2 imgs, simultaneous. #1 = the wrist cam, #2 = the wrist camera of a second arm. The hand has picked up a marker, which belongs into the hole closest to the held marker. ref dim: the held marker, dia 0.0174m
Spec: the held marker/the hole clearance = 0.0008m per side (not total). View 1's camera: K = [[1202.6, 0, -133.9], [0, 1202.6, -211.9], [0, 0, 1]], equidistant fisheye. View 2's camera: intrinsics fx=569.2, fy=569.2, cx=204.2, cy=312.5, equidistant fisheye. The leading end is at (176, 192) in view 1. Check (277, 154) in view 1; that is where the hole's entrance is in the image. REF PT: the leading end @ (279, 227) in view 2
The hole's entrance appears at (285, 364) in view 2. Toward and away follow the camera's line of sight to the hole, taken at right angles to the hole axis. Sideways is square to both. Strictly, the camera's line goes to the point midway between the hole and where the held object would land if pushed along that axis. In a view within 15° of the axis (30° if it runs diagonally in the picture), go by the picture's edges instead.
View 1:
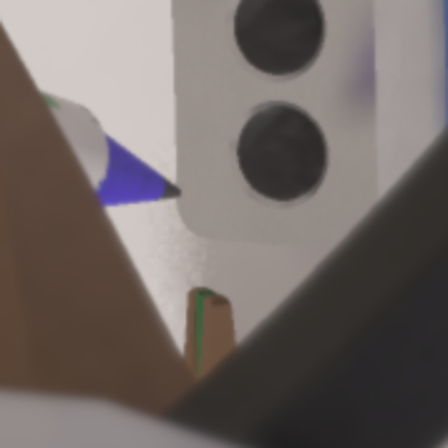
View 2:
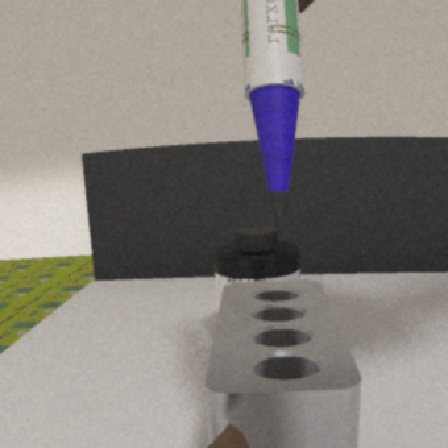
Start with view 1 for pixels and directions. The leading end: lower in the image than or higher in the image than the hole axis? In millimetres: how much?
Higher, 1.0 mm

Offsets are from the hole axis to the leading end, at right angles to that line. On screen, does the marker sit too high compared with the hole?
Yes

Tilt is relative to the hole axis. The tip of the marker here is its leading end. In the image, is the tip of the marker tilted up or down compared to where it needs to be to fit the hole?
down

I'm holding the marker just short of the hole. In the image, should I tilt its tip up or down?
Up
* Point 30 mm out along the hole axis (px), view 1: (207, 186)
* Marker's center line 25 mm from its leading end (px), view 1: (103, 173)
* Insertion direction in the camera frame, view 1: [0.69, 0.07, 0.72]
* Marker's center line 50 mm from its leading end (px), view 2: (272, 60)
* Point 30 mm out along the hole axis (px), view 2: (283, 263)
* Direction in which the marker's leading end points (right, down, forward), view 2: [0.01, 1.00, -0.01]
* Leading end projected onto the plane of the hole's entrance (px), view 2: (283, 363)
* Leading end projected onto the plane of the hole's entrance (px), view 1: (275, 150)
